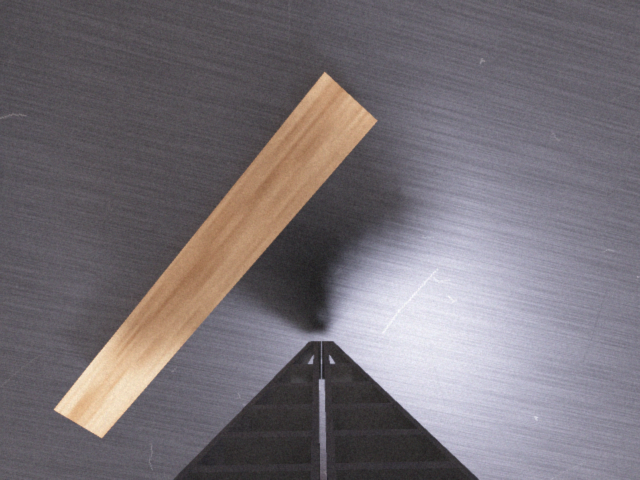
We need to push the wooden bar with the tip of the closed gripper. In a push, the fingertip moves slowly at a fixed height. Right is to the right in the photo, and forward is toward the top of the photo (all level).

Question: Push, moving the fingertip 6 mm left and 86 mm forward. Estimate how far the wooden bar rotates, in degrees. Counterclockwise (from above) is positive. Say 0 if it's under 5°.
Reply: 20

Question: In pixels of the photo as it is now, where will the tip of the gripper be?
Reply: [300, 86]

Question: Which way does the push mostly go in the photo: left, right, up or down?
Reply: up

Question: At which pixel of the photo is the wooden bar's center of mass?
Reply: [206, 266]

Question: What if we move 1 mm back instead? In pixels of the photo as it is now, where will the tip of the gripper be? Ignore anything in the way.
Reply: [320, 349]

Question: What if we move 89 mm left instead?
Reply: [67, 347]

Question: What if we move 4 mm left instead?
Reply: [310, 347]

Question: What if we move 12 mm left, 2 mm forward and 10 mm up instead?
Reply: [284, 358]
